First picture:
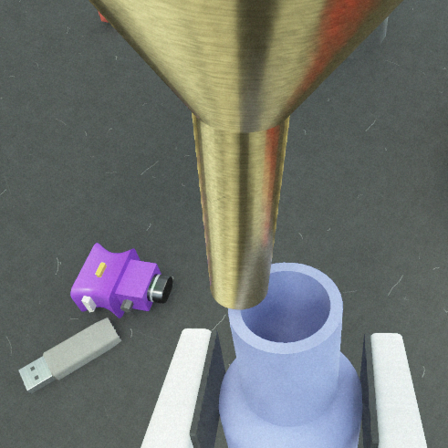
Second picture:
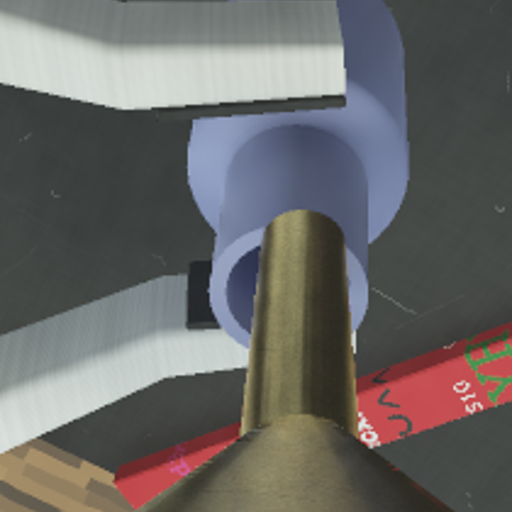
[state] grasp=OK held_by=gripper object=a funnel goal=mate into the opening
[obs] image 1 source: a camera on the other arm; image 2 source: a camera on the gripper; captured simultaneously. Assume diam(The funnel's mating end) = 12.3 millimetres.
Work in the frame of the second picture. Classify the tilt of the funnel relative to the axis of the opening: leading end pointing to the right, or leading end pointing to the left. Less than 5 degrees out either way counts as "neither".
neither

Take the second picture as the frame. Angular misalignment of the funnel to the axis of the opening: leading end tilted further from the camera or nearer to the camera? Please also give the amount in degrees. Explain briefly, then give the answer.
Leading end at (303, 244)
30 mm back along its center line: (299, 426)
If it were straight, that would be at (293, 403)
The difference has a component of 24.1 px further from the camera
At about 7.8 px/mm, that's 24.1 / 7.8 = 3.1 mm
Its back end leans asin(3.1 / 30) = 6° that way, so its leading end points nearer to the camera
Answer: nearer, 6 degrees

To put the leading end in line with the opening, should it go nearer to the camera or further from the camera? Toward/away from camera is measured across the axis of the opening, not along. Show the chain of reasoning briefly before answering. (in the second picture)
The second picture: leading end at (303, 244), opening at (288, 294)
The first picture: leading end at (239, 286), opening at (285, 304)
Let g be the gap along the axis, d the offset away from the second picture's camera, and s the offset to the right in the second picture
s ≈ 1.3 mm
In the second picture it looks -5.9 mm out along the axis: 0.55 g + 0.83 d - 0.01 s = -5.9
In the first picture it looks 3.5 mm out along the axis: 0.62 g - 0.18 d + 0.77 s = 3.5
Solving: g = 1.7 mm, d = -8.2 mm
Answer: further
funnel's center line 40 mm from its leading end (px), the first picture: (241, 62)
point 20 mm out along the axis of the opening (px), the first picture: (280, 216)
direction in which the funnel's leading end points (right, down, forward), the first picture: [-0.07, 0.71, 0.70]
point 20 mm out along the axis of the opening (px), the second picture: (281, 395)
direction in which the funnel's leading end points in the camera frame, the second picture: [0.01, -0.74, 0.68]
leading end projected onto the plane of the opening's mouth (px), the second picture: (303, 237)
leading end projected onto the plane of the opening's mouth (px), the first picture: (240, 293)

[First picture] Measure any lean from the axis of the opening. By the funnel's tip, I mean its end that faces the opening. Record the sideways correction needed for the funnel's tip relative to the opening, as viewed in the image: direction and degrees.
Right, 6°
